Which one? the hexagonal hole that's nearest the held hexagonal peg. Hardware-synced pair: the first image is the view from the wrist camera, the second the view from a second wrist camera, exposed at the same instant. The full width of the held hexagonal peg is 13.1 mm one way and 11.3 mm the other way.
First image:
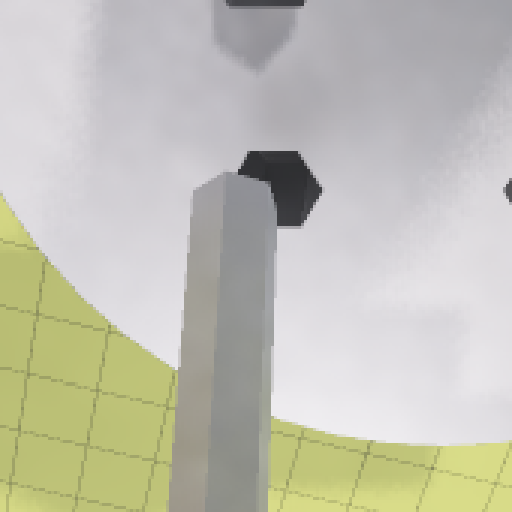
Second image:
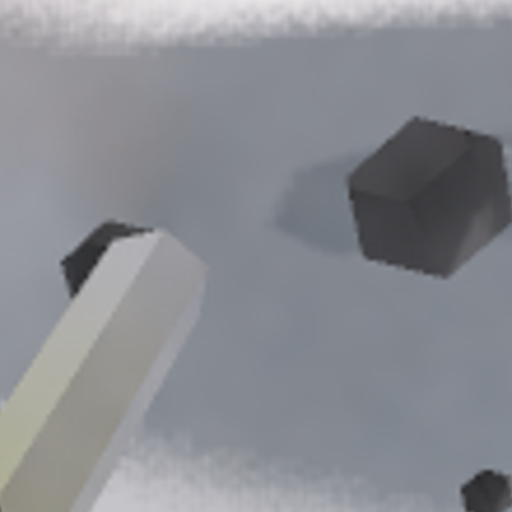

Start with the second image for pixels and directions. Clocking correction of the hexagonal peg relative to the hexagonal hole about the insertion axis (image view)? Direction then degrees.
CCW 23.0 deg
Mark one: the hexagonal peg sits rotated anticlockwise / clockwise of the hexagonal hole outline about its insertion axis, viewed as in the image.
clockwise
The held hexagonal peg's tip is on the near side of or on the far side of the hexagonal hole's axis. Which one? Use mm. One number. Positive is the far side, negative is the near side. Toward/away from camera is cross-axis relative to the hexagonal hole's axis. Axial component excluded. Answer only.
-5.0
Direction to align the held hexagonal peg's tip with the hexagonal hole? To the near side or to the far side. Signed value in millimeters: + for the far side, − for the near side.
5.0
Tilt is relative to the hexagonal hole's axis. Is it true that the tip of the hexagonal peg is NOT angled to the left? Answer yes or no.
yes
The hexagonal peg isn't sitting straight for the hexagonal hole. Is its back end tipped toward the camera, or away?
Away
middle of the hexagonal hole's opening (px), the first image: (275, 189)
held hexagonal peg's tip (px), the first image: (235, 202)
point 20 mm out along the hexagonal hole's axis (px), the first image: (265, 246)
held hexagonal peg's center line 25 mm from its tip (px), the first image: (228, 335)
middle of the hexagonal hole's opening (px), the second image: (121, 276)
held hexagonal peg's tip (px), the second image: (156, 278)
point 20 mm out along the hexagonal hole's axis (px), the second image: (131, 344)
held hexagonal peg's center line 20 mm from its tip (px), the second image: (103, 366)
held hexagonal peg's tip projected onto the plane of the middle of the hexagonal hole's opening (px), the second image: (147, 233)
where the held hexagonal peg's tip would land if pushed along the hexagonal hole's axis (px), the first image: (244, 163)
